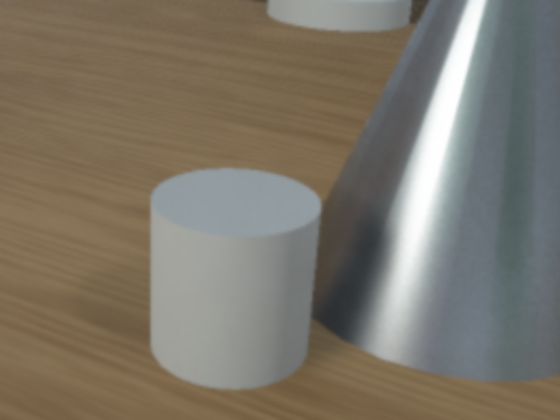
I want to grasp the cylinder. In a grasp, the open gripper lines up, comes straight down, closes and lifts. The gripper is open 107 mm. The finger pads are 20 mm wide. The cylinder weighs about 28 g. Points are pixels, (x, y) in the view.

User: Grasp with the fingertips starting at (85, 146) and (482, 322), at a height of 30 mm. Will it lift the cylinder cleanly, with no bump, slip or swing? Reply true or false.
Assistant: true
